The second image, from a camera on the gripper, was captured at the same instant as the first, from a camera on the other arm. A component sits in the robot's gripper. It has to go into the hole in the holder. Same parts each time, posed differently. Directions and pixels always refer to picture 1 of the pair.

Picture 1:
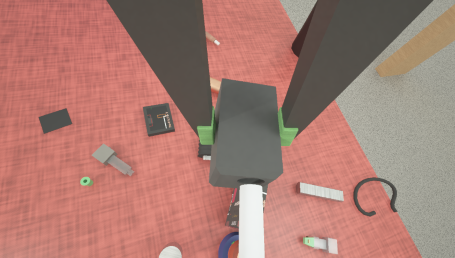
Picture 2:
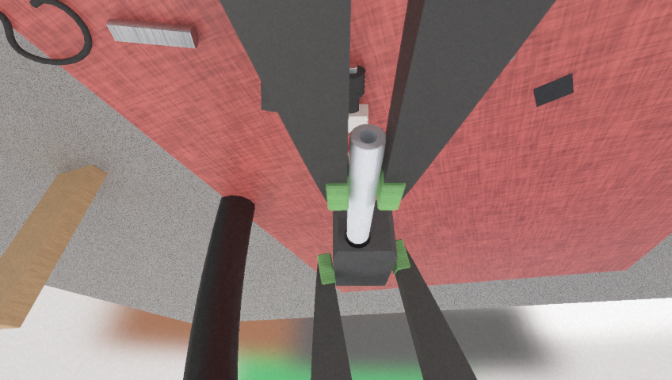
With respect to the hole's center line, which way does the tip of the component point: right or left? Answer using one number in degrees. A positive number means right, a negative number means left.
0.0

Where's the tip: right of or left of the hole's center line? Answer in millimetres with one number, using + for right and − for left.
0.0

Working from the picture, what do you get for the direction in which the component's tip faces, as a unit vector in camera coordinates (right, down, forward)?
[0.04, -0.89, 0.46]

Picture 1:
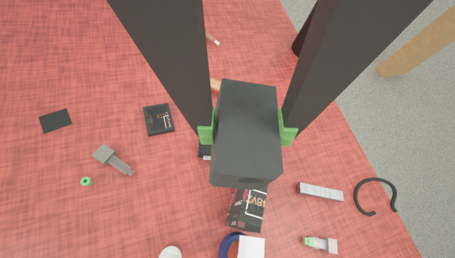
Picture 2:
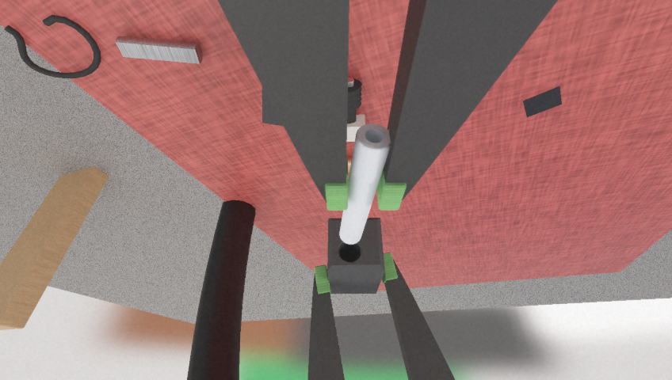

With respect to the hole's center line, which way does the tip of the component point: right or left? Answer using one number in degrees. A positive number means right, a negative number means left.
4.5

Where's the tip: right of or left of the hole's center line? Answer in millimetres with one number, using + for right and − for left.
0.3

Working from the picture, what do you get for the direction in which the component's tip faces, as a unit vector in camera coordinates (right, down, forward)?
[0.12, -0.88, 0.46]

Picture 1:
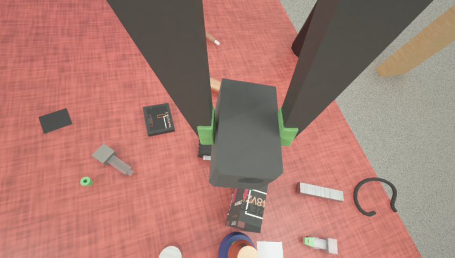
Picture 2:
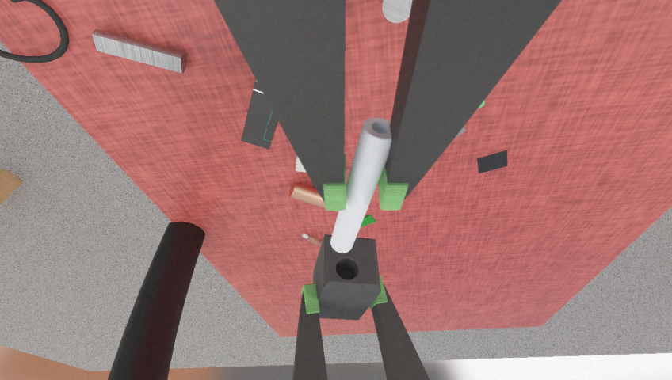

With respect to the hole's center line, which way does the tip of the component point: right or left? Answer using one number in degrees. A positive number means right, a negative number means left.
-1.8

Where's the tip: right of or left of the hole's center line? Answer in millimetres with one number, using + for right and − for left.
6.8

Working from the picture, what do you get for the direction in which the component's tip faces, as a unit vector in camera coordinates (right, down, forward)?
[0.01, -0.89, 0.46]

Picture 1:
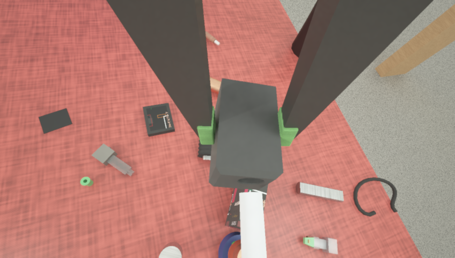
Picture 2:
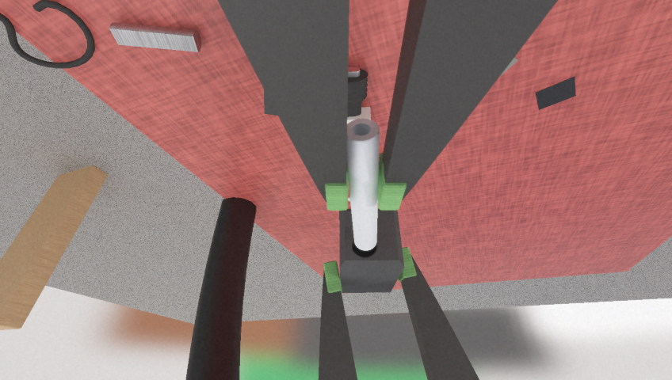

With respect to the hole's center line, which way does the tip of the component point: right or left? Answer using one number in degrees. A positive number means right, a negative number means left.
-2.6

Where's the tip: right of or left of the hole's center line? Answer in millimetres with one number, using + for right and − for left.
-0.1

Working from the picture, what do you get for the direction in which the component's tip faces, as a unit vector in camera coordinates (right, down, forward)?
[-0.01, -0.93, 0.36]

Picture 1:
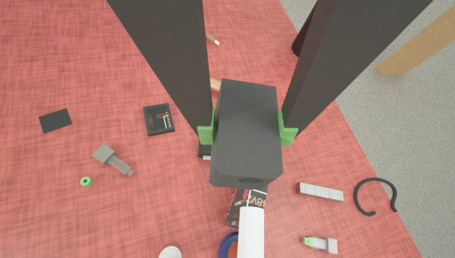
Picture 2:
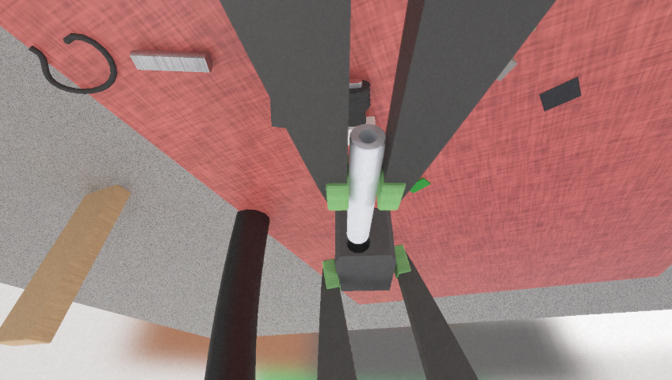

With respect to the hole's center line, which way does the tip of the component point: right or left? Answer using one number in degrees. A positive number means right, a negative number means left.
2.7

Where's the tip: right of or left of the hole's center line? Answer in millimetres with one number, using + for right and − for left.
0.4

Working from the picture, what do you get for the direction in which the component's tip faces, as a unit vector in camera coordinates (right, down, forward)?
[0.10, -0.86, 0.50]

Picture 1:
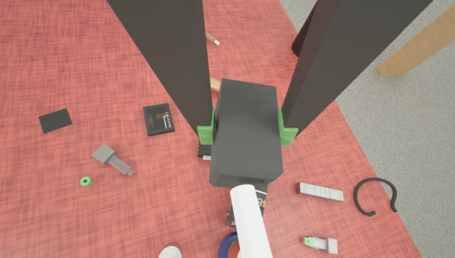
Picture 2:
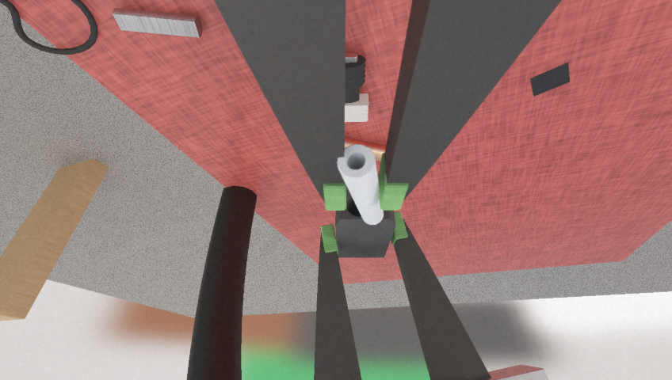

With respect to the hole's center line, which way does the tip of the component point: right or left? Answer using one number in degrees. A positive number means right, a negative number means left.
-12.8

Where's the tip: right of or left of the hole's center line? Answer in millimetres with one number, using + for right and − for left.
-3.5

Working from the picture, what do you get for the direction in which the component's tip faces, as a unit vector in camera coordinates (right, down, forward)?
[-0.16, -0.76, 0.63]
